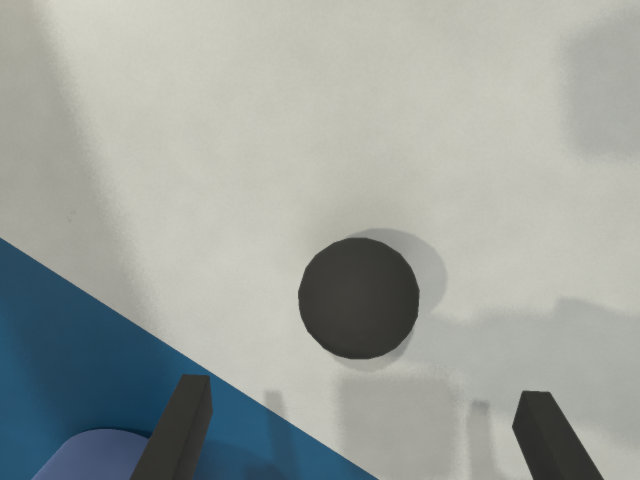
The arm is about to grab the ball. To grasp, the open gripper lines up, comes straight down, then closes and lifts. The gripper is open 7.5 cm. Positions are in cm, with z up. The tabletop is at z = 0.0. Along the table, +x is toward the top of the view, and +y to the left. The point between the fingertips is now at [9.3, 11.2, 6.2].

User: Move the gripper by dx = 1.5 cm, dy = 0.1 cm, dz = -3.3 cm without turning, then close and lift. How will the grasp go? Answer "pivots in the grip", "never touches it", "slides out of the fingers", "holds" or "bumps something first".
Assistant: slides out of the fingers
